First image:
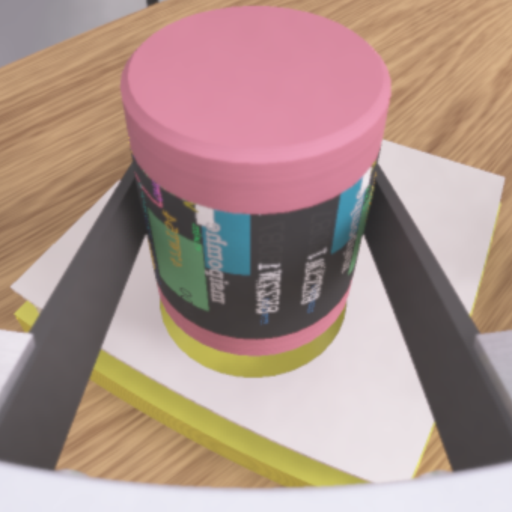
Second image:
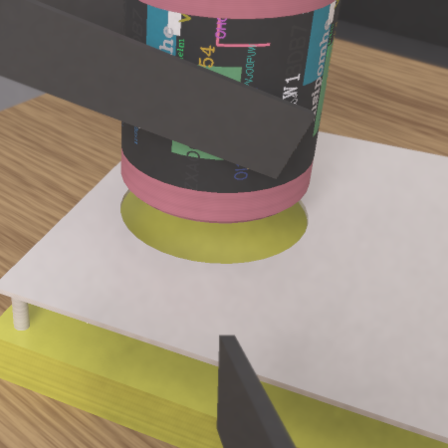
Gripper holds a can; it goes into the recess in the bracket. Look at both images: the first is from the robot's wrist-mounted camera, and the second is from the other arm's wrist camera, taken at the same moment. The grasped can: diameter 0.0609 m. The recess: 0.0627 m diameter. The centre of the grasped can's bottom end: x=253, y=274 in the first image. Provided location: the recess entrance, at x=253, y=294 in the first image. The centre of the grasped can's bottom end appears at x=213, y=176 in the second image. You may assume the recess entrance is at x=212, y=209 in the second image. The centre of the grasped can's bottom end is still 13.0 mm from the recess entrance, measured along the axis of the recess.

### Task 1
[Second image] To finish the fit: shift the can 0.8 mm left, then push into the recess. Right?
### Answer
Not yet. That move goes the wrong way. Move the can 0.8 mm right. Then guide it straight in.
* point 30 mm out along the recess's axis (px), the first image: x=253, y=238
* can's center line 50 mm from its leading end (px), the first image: x=255, y=158
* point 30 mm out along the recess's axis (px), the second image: x=220, y=129
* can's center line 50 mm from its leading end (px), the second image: x=226, y=27
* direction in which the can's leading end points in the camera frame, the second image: [0.02, 0.83, 0.56]
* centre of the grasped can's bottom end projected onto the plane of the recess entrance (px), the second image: x=210, y=209
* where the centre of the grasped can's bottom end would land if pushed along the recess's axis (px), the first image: x=253, y=296
